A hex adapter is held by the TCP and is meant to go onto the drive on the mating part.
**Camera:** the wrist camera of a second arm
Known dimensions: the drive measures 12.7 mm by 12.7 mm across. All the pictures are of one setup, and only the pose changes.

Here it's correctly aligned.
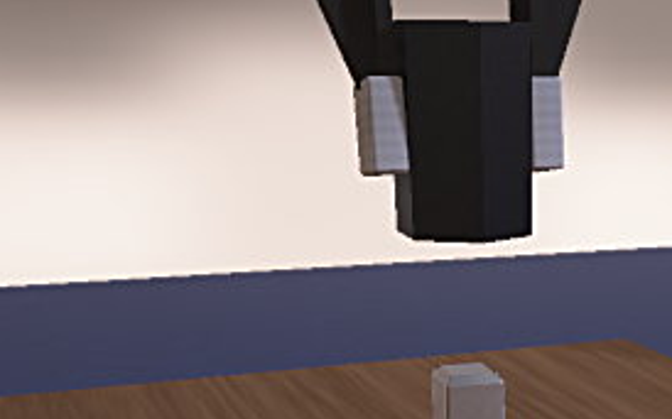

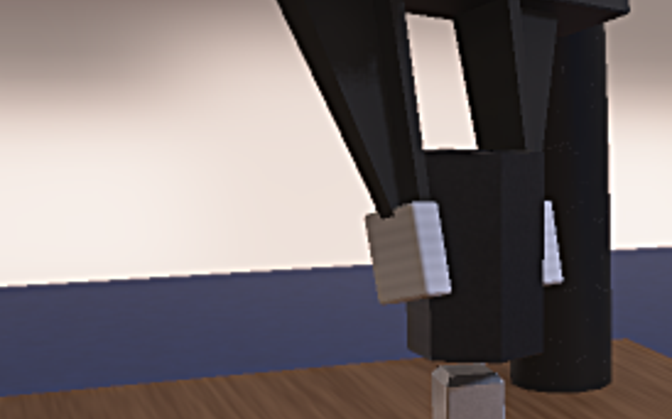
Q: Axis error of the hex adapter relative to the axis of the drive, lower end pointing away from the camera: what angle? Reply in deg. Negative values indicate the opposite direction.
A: -3
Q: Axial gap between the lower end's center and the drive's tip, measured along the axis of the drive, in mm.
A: 4.8 mm

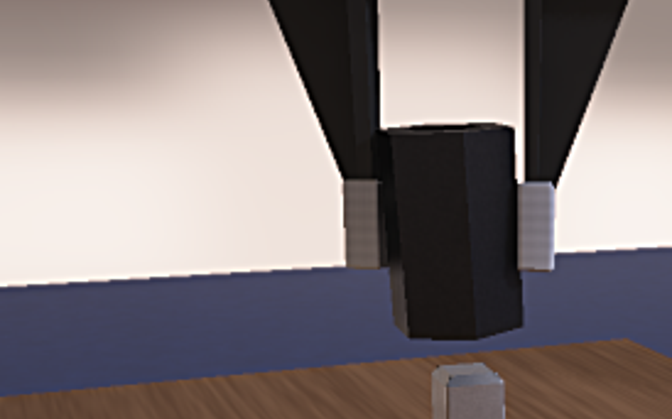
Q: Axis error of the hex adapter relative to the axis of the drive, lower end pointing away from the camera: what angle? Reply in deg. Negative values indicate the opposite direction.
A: 0
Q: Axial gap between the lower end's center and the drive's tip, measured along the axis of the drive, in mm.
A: 8.6 mm

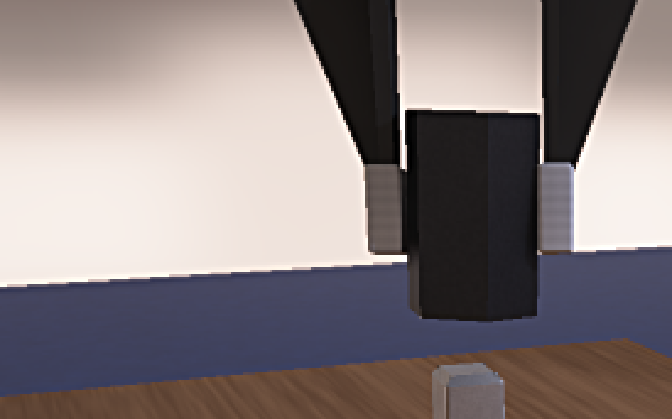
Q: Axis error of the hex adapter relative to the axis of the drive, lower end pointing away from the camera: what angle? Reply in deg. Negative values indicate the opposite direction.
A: -3
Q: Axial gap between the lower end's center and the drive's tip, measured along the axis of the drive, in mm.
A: 11.6 mm

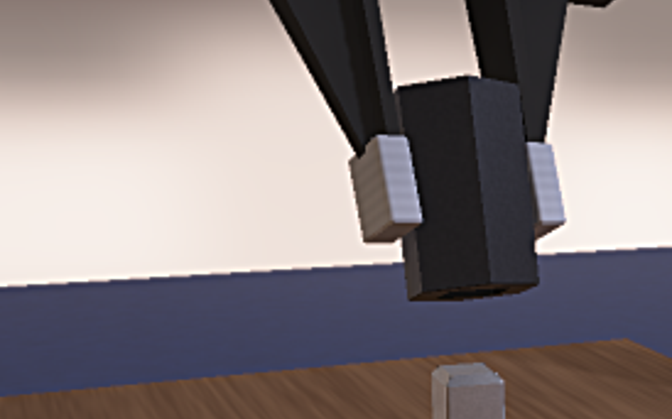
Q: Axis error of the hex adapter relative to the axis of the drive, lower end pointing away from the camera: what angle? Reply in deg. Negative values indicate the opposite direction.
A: -16
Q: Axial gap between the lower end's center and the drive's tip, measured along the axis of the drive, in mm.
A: 15.9 mm

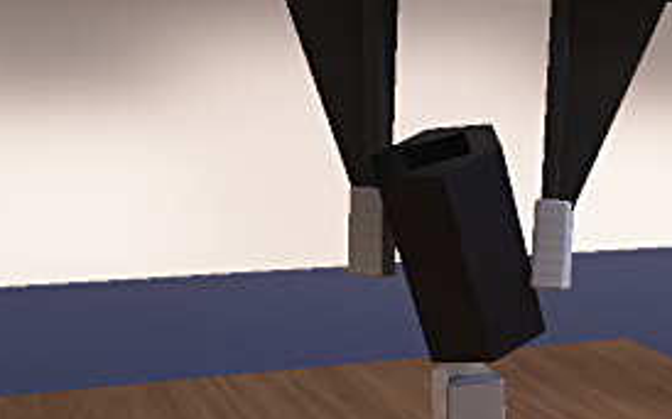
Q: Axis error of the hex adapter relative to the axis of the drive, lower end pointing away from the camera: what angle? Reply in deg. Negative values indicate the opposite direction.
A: 15
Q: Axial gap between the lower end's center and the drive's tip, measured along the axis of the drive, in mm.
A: 7.3 mm

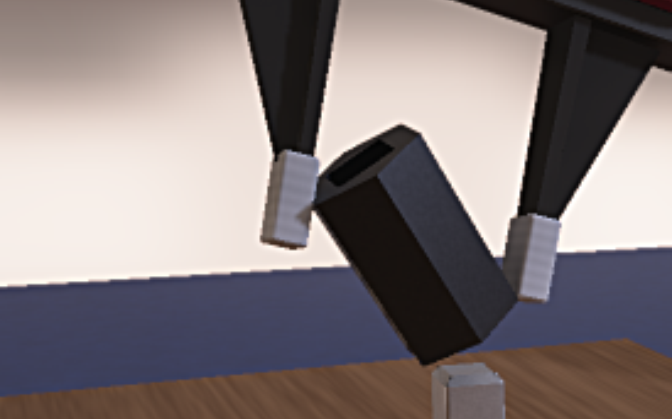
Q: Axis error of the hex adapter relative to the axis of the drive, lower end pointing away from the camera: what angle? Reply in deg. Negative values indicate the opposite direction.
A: 14
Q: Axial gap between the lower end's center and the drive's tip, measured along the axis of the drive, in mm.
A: 8.2 mm

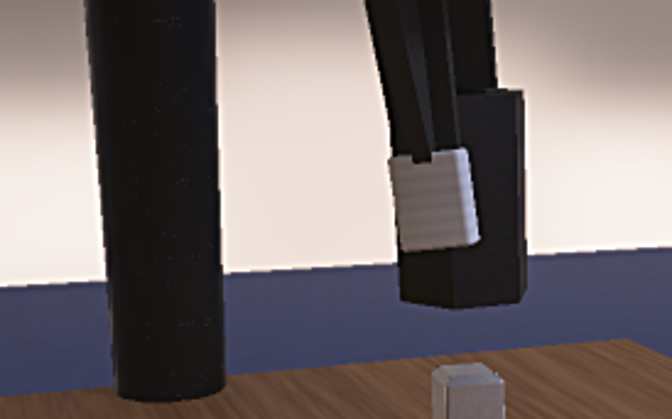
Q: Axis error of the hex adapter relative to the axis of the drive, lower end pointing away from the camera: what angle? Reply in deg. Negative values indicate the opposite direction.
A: 1
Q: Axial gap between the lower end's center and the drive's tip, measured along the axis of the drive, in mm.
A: 15.3 mm
